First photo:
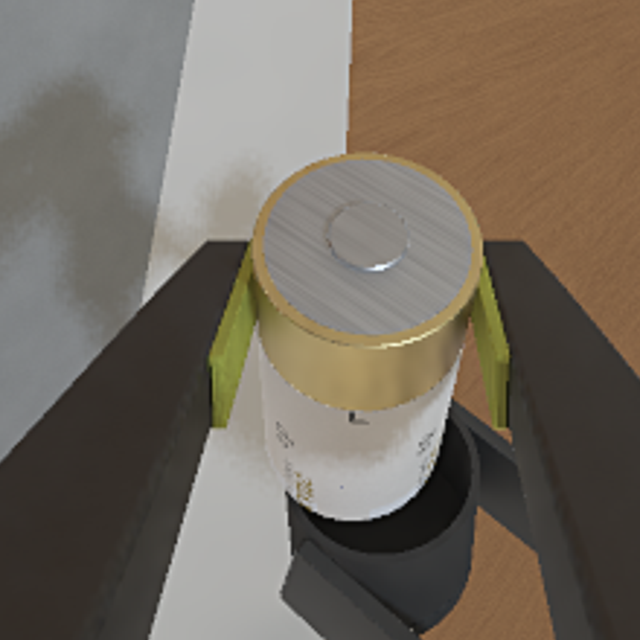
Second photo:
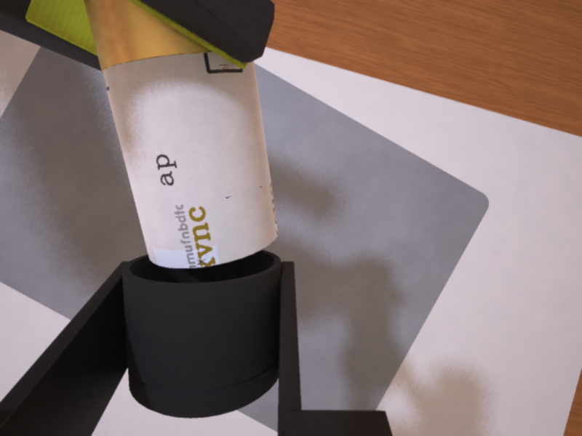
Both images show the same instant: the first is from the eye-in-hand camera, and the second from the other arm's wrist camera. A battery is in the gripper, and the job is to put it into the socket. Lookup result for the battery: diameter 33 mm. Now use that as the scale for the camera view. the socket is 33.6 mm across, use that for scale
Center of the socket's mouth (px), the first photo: (381, 464)
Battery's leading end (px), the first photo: (352, 428)
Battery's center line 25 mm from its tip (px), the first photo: (358, 363)
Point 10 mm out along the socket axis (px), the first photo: (381, 430)
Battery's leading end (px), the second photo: (215, 241)
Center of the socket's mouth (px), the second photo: (205, 261)
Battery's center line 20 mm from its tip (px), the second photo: (200, 165)
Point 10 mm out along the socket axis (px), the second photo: (203, 220)
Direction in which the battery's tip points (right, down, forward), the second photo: [0.13, 0.95, 0.28]
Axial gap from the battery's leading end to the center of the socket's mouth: 3.3 mm
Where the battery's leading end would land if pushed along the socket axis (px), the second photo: (215, 254)
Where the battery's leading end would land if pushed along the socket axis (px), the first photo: (353, 439)
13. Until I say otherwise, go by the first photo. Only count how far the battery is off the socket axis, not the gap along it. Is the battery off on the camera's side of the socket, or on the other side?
the other side
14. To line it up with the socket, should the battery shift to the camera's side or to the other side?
the camera's side
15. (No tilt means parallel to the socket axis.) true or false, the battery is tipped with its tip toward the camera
false
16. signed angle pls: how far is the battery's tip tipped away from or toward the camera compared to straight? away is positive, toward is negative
+11°
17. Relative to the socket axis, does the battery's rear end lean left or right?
Right
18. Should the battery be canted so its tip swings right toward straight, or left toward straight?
Right
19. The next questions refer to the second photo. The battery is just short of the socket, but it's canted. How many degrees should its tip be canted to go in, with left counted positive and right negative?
+9°
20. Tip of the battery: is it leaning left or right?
Right.
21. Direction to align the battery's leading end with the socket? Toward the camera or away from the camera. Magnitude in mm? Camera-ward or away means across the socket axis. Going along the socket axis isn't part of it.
7.1 mm toward
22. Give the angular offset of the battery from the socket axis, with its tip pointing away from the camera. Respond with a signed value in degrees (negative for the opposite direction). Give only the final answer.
+8
